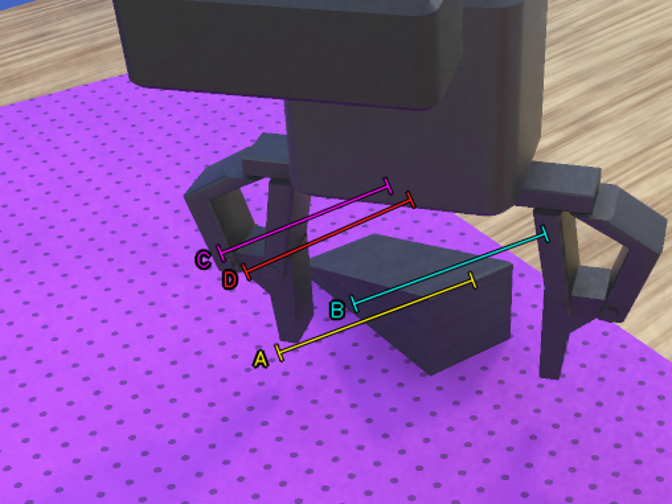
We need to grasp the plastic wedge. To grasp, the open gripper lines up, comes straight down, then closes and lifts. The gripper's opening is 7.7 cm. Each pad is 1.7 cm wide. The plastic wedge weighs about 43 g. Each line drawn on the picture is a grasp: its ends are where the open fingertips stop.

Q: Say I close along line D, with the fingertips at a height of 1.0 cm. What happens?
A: The fingers miss it, and close on air.
